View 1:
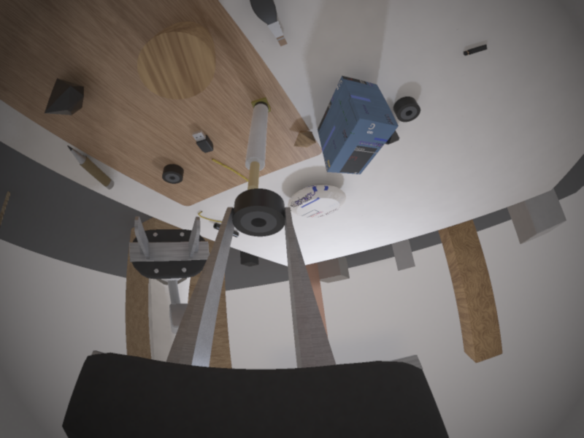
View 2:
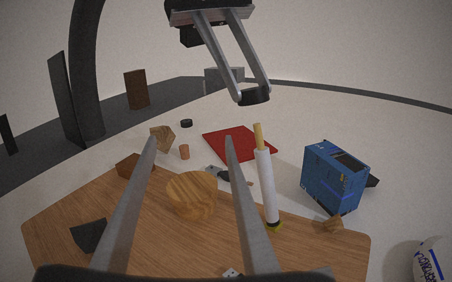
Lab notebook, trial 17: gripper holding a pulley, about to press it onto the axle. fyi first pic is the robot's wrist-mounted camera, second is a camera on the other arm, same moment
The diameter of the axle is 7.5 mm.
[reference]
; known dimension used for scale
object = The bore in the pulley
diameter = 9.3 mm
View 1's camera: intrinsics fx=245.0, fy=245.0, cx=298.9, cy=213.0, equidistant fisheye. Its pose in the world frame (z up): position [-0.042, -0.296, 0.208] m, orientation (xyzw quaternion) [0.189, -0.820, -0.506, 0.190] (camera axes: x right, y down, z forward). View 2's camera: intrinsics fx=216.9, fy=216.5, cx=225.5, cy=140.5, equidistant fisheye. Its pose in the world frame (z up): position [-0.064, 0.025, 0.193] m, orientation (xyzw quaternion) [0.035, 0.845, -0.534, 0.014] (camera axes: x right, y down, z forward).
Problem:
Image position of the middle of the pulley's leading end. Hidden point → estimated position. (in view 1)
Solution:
(259, 204)
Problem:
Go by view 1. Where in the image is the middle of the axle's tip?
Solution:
(252, 189)
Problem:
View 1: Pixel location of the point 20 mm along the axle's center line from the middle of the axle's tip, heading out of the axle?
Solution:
(251, 212)
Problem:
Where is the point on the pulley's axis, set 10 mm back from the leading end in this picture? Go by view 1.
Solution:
(258, 217)
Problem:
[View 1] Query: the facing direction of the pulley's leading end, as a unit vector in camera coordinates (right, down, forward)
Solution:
[-0.07, -0.79, 0.60]
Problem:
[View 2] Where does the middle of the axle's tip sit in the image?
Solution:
(256, 123)
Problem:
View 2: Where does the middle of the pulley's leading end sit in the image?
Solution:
(254, 102)
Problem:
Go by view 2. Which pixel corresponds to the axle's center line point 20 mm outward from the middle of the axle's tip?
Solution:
(252, 102)
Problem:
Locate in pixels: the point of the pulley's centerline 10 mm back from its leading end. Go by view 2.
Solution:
(251, 92)
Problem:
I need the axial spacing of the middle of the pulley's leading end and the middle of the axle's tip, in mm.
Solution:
18.8
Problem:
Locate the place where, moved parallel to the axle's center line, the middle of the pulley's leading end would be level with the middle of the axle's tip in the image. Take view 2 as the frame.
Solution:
(257, 121)
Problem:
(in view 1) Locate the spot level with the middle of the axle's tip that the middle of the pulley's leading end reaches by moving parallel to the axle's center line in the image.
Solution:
(260, 182)
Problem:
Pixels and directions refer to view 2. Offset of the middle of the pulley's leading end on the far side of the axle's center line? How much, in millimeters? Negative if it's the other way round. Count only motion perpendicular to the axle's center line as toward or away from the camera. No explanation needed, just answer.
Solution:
8.1
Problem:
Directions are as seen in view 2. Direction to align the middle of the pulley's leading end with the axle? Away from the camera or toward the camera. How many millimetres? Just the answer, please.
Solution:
8.1 mm toward
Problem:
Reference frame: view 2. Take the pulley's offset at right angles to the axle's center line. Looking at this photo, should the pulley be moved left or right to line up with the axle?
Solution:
It should be moved left.
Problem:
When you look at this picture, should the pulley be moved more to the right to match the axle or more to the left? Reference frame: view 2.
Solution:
left
